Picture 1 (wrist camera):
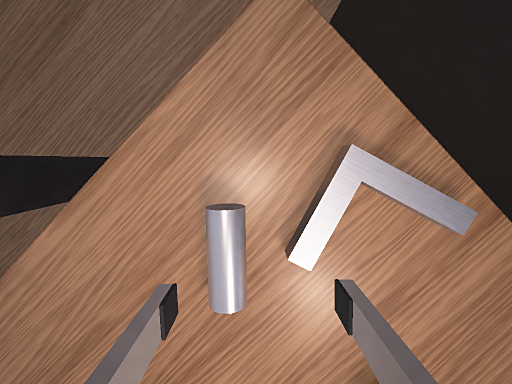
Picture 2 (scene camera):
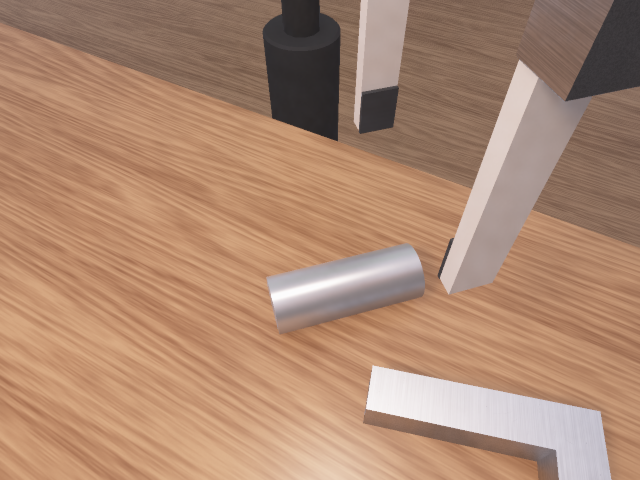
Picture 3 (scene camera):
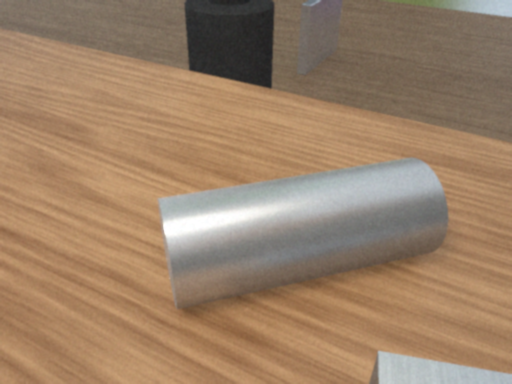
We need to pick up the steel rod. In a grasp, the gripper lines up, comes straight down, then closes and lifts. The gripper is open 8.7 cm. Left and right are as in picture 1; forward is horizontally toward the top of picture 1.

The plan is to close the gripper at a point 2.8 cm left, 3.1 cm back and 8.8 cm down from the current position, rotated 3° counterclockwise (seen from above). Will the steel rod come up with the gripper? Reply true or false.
false
